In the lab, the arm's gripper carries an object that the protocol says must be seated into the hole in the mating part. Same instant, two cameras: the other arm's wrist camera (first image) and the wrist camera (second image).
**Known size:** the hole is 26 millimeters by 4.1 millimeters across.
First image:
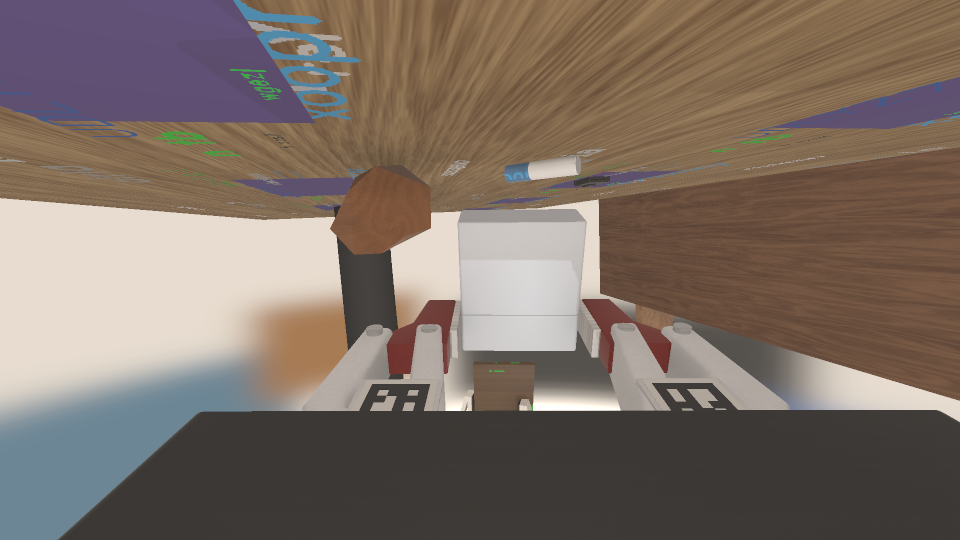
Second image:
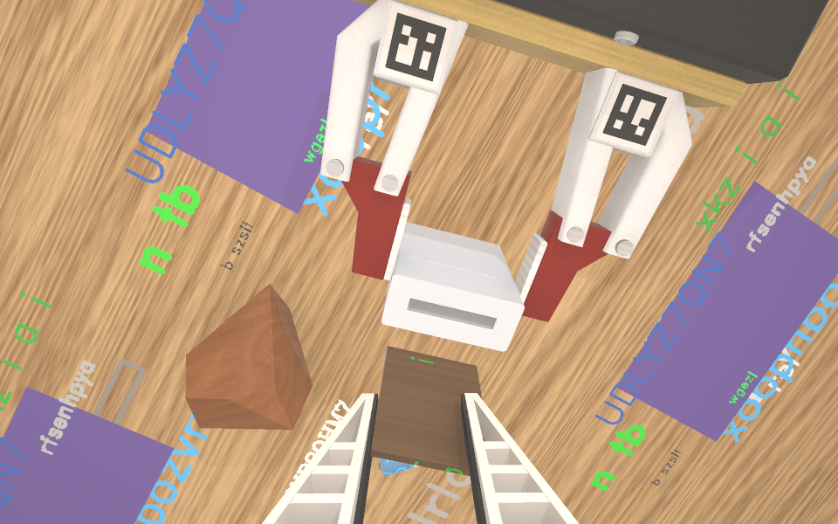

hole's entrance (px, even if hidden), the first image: (517, 337)
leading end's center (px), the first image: (503, 363)
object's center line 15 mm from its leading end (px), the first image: (503, 393)
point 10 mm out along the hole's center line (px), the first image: (517, 360)
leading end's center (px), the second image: (431, 358)
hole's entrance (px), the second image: (452, 314)
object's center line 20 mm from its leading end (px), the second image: (431, 416)
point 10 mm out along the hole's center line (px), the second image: (453, 334)
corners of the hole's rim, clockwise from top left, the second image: (410, 298), (496, 318), (492, 330), (407, 310)
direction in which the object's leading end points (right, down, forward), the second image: [0.02, -0.42, 0.91]
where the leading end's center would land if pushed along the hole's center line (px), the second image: (431, 326)
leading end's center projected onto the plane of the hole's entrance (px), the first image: (504, 329)

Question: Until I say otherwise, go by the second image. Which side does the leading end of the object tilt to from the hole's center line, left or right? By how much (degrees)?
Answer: 0 deg

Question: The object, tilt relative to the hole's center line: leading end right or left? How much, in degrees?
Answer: 0 deg

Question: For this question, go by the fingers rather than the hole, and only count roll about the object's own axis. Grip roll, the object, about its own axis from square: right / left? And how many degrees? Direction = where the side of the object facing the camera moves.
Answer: 15 deg right

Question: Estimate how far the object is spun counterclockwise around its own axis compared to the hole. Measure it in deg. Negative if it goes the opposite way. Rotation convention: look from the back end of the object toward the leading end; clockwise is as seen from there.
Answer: 0

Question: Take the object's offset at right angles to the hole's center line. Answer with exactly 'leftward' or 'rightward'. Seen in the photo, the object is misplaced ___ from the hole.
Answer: leftward

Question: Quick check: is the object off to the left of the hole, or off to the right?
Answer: It's off to the left.

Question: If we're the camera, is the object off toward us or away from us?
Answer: away from us

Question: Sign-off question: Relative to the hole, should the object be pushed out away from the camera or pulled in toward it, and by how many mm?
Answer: In toward the camera, 3.7 mm

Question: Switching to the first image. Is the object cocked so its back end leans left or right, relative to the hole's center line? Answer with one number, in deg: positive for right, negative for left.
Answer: 0
